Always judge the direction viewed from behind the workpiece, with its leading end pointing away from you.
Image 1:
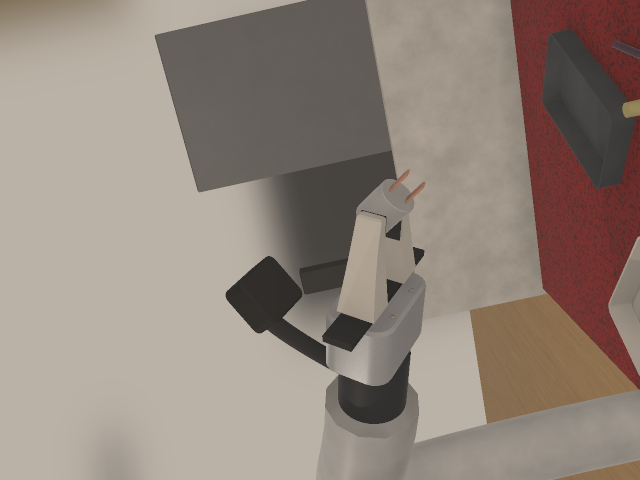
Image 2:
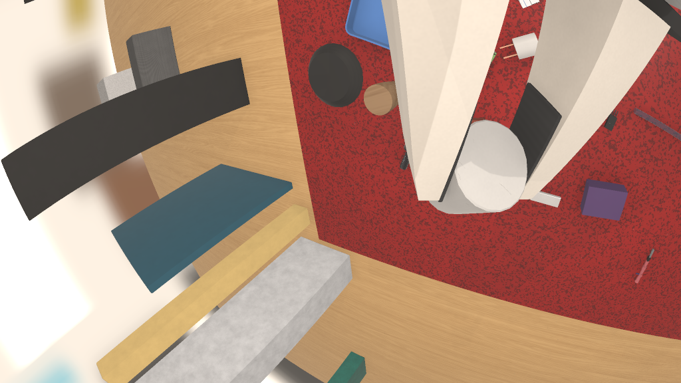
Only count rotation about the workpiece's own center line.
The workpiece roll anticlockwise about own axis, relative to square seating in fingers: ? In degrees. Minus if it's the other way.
-13
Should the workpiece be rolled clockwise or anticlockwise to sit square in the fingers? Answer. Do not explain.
anticlockwise
